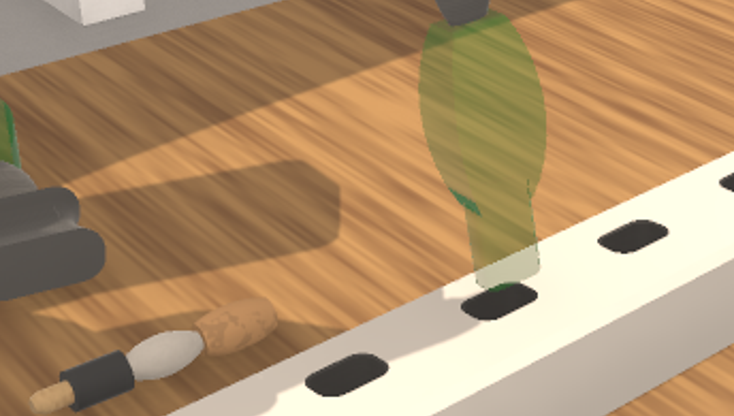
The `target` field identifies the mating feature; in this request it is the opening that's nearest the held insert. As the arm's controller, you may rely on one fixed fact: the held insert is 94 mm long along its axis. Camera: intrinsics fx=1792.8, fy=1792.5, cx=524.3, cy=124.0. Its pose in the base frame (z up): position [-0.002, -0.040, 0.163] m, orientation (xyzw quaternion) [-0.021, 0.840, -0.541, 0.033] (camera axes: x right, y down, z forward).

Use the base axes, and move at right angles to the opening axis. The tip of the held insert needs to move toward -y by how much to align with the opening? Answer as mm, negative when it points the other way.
-3
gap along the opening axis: 3 mm
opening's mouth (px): (499, 301)
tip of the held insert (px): (508, 276)

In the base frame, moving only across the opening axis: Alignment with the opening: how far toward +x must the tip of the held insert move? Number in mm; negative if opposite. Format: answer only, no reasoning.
+1
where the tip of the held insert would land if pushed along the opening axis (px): (509, 291)

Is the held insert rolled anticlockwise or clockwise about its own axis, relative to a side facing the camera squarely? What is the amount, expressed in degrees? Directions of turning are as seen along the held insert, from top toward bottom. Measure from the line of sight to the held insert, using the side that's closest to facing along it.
28.7 degrees anticlockwise
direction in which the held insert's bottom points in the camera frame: [0.13, 0.91, 0.40]

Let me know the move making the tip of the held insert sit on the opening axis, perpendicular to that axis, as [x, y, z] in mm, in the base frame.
[1.4, 3.2, 0.0]

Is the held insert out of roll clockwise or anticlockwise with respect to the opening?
clockwise

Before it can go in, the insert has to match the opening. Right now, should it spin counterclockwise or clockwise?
counterclockwise

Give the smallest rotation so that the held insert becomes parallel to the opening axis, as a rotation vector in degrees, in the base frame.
[0, -6, 0]

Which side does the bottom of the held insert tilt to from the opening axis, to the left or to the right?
right

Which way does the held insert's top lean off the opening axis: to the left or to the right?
left

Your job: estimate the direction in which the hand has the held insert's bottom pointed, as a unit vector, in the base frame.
[-0.10, 0.00, -0.99]
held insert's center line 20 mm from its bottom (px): (491, 168)

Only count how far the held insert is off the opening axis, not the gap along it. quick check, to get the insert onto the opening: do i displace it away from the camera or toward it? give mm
toward the camera, 3 mm

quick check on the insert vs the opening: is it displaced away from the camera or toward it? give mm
away from the camera, 3 mm
